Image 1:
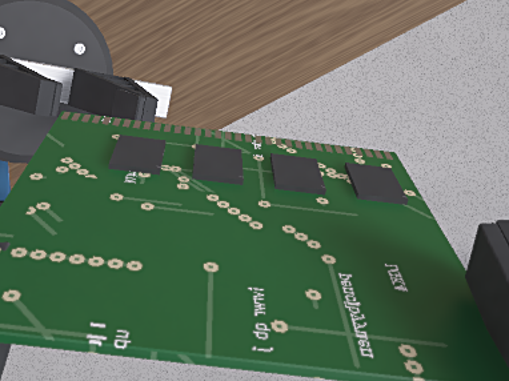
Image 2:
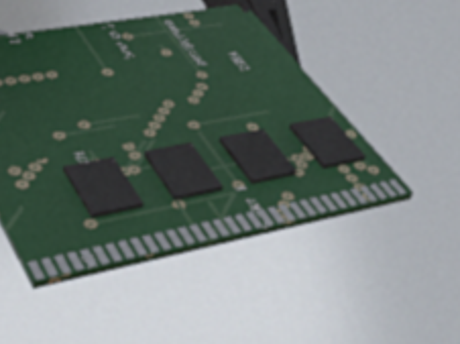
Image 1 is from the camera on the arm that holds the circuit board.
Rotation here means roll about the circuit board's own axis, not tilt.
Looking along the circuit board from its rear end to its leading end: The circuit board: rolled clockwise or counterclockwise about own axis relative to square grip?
Clockwise

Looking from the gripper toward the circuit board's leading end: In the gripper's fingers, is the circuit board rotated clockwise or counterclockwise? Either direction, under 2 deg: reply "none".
Clockwise

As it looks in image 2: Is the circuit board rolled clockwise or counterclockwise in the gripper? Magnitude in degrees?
Counterclockwise, 11 deg
